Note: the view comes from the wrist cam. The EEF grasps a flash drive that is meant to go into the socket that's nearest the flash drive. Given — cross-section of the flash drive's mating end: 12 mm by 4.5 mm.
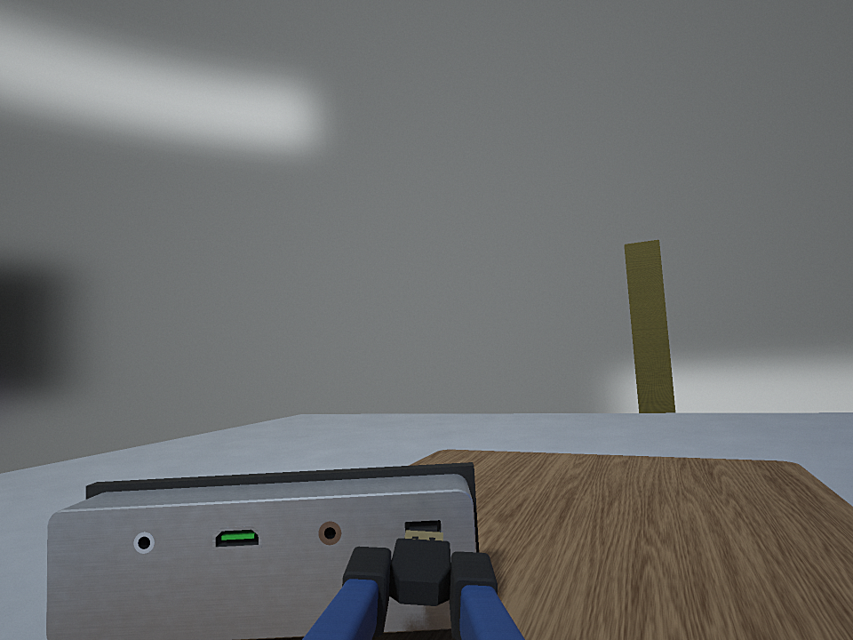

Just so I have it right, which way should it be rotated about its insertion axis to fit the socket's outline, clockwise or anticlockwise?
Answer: Anticlockwise

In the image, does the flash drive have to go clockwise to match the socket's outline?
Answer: No.

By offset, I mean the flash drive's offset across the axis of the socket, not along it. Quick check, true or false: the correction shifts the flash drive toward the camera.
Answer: False

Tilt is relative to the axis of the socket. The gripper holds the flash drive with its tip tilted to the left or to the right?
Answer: The tip is tilted to the right.

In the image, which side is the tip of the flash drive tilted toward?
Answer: Right

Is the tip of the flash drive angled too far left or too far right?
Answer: Too far right

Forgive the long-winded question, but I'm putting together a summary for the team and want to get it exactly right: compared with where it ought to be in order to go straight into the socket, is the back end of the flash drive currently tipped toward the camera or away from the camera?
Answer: Away
